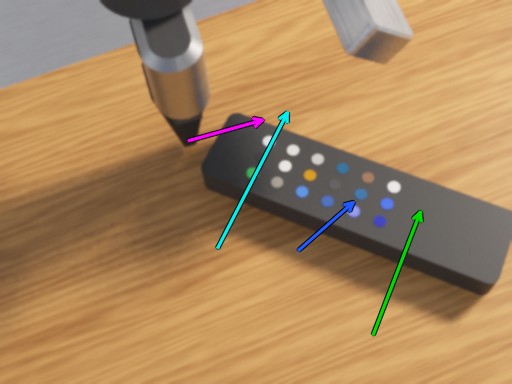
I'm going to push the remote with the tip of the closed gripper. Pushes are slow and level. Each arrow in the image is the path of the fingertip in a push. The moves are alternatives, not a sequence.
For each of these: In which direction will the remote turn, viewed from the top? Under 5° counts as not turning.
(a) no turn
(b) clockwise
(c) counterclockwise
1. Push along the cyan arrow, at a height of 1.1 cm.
b
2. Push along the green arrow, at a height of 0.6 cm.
c
